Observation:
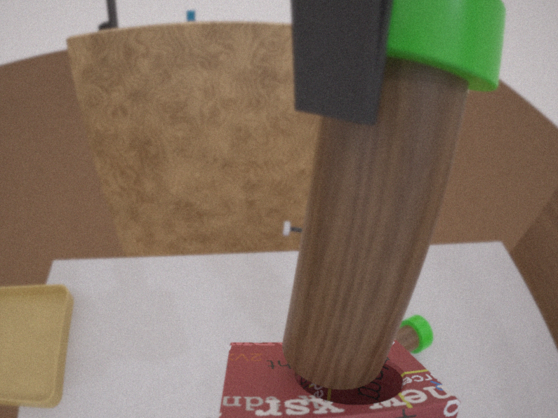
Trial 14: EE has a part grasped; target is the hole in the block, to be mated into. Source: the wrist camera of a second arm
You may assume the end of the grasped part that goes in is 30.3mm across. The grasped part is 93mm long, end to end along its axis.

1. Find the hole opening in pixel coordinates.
(351, 374)

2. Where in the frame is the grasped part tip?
(333, 349)

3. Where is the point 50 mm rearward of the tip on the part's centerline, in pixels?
(378, 180)

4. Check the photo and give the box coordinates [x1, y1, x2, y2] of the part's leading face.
[282, 317, 382, 389]

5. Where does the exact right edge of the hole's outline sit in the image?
(403, 377)

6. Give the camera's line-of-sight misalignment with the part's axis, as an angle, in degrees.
48.5 degrees

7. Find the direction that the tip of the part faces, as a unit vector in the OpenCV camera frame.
[-0.10, 0.89, 0.45]

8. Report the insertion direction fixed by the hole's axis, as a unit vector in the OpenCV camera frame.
[-0.01, 0.99, 0.11]

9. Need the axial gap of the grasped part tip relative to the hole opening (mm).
6.3 mm

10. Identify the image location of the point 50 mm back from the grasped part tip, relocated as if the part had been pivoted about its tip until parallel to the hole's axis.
(340, 172)

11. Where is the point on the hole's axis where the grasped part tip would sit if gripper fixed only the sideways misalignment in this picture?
(353, 355)

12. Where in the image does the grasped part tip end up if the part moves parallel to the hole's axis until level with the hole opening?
(331, 368)

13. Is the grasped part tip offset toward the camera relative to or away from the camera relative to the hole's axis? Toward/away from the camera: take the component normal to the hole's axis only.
away

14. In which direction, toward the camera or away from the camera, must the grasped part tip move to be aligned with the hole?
toward

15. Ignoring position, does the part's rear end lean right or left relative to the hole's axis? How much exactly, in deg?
right, 10.4 degrees

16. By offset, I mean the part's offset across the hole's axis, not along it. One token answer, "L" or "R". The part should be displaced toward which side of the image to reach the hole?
R

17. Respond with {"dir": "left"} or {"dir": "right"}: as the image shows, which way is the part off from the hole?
{"dir": "left"}

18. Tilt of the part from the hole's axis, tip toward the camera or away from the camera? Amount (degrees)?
away, 18.6 degrees

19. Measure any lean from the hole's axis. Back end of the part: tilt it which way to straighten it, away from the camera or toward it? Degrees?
Away from the camera, 18.6°
